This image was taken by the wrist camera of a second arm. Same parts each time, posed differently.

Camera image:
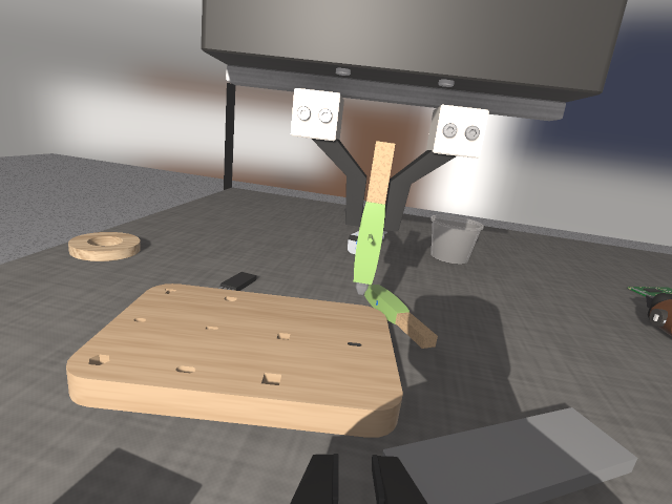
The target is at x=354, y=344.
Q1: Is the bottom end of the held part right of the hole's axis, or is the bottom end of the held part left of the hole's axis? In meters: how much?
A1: left, 0.001 m
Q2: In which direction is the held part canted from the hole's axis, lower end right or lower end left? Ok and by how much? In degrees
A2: left, 1°
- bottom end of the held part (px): x=360, y=294
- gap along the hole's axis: 0.023 m

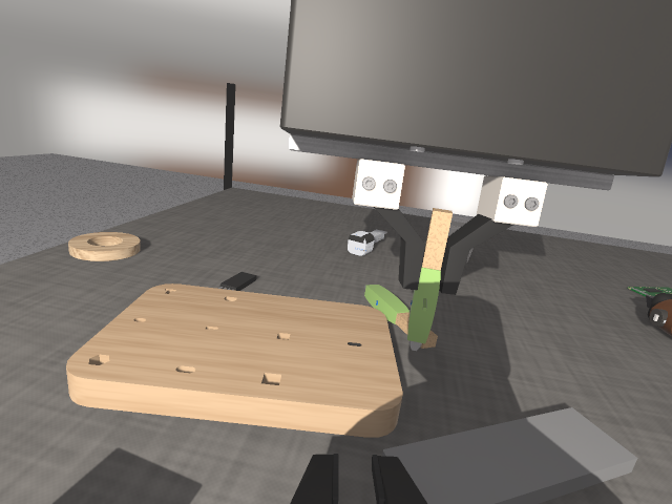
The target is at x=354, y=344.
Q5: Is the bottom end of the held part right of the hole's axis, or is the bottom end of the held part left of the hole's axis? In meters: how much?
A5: right, 0.026 m
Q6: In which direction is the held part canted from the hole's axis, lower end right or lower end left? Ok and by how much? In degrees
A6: 0°
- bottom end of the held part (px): x=414, y=350
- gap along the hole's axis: 0.000 m

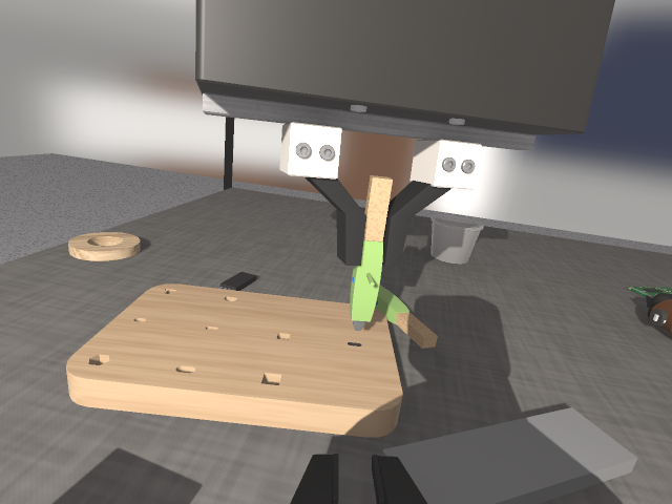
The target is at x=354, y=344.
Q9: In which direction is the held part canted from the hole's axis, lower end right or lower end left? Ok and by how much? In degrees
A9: 0°
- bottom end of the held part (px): x=357, y=330
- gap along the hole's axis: 0.011 m

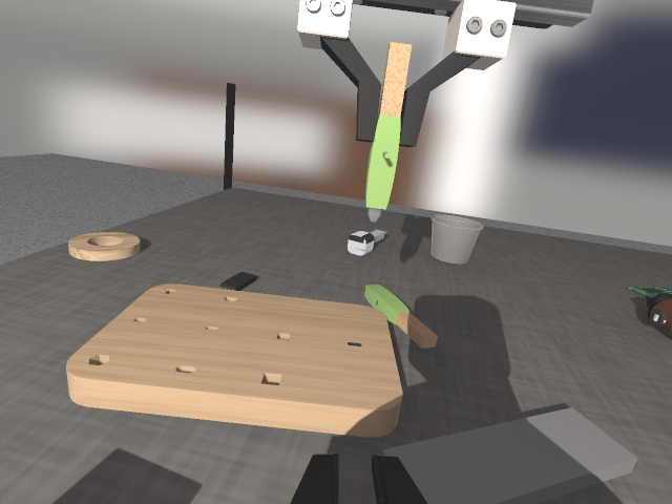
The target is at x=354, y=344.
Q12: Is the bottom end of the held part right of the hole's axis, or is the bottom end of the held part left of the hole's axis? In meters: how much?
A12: 0.000 m
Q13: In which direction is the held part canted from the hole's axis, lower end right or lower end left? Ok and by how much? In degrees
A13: 0°
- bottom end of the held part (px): x=373, y=221
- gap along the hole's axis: 0.056 m

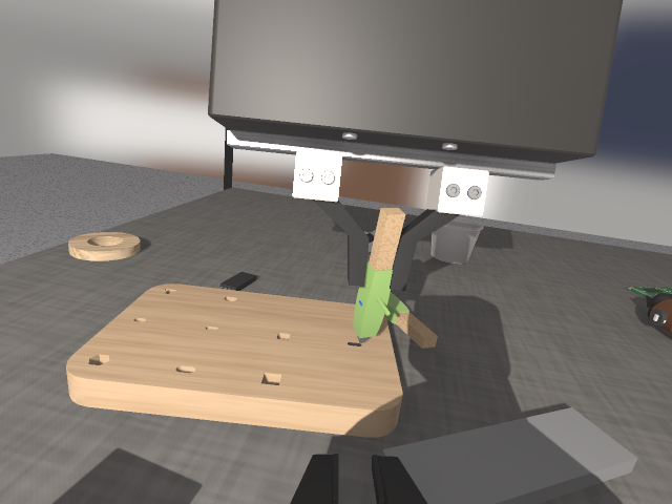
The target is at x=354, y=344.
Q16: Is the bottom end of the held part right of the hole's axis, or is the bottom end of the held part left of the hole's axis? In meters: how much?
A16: right, 0.003 m
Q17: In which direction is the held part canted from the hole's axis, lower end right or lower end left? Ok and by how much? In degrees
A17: left, 3°
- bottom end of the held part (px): x=362, y=342
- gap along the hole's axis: 0.001 m

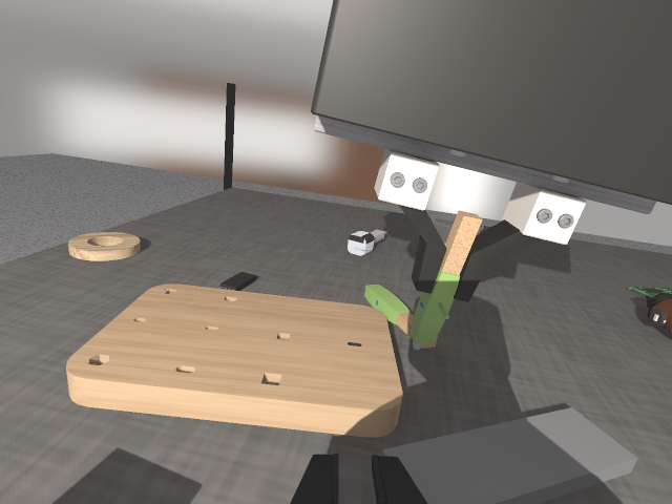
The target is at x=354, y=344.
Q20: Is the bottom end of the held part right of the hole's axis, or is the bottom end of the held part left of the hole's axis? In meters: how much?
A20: right, 0.027 m
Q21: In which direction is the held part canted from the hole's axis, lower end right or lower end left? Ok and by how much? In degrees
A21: left, 8°
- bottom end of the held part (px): x=416, y=349
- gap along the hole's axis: 0.002 m

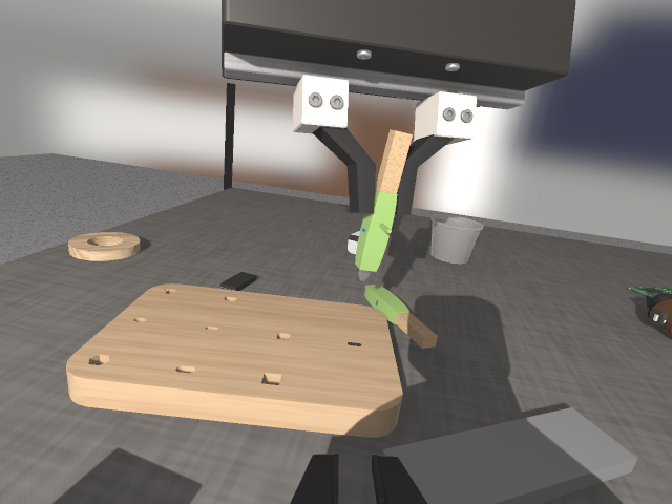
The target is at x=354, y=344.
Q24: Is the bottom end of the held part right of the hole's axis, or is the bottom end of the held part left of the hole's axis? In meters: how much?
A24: left, 0.001 m
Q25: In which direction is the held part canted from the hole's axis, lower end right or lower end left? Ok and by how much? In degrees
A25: left, 6°
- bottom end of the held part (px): x=362, y=280
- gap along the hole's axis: 0.028 m

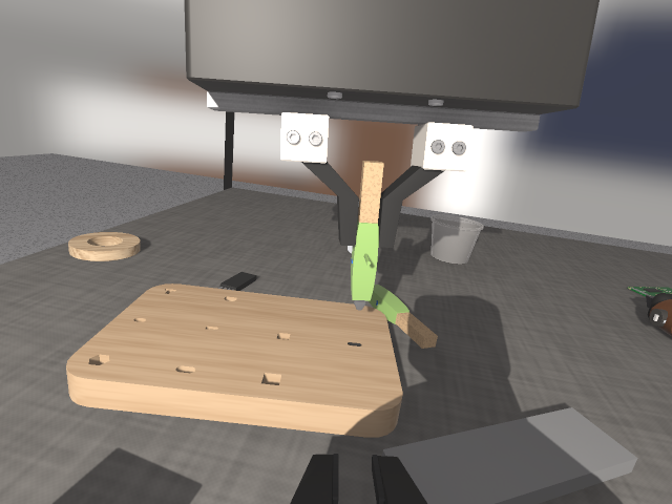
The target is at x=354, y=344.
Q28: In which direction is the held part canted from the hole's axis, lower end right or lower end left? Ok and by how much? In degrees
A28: right, 3°
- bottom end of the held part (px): x=359, y=309
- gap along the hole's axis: 0.015 m
